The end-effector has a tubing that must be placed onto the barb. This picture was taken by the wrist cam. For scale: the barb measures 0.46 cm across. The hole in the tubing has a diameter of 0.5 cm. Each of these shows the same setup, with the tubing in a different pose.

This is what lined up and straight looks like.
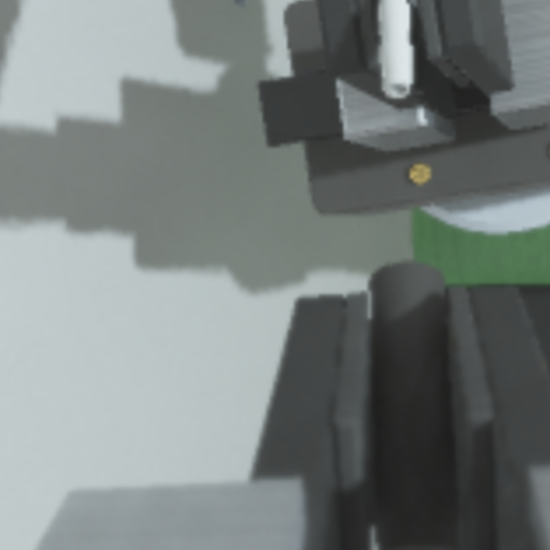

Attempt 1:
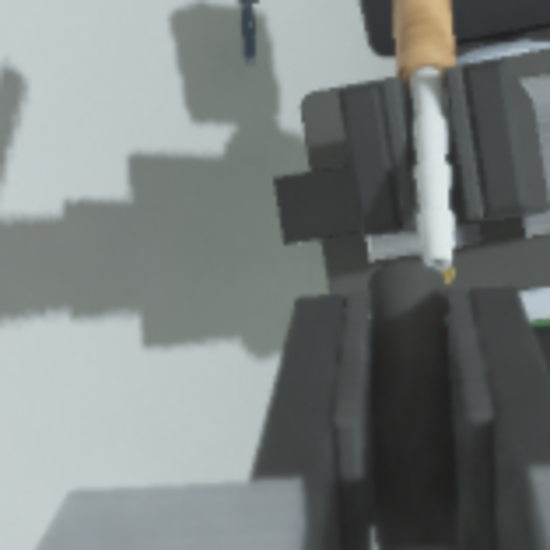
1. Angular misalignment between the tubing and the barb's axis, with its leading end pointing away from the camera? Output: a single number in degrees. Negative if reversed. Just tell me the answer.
0
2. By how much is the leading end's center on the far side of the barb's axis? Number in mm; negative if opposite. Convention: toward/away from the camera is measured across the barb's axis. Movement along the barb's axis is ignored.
-1.5

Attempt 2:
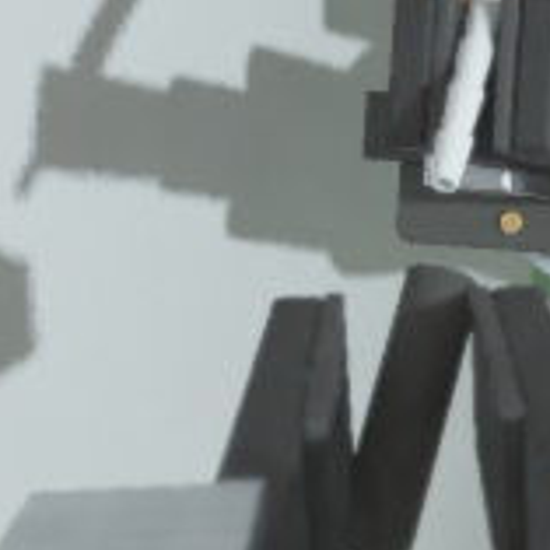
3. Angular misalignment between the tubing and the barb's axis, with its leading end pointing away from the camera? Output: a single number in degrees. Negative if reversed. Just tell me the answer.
-11
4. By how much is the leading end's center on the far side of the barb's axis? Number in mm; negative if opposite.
2.2
